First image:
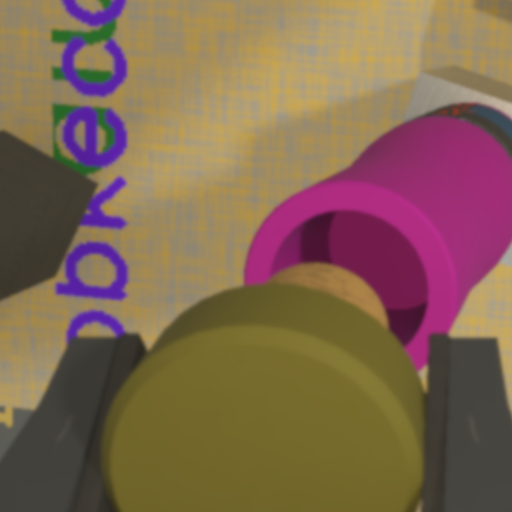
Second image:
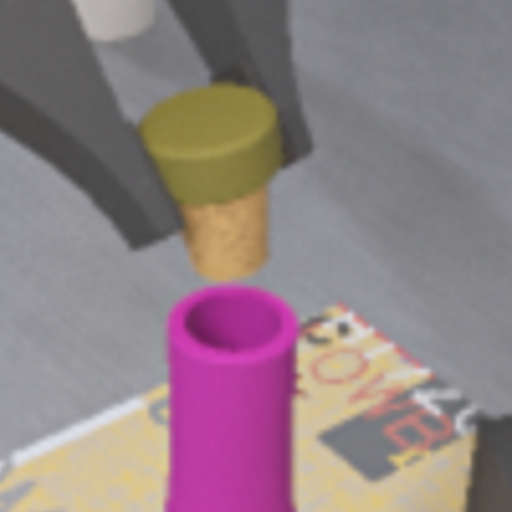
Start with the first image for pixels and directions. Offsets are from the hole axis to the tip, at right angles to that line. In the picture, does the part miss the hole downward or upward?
It misses downward in the picture.

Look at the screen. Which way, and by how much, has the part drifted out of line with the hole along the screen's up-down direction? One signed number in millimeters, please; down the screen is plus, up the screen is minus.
+1 mm

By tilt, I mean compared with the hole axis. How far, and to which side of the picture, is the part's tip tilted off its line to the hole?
5° to the left

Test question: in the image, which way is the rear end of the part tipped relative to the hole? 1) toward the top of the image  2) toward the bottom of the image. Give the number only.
2

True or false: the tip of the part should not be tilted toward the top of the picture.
True

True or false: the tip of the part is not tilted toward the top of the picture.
False
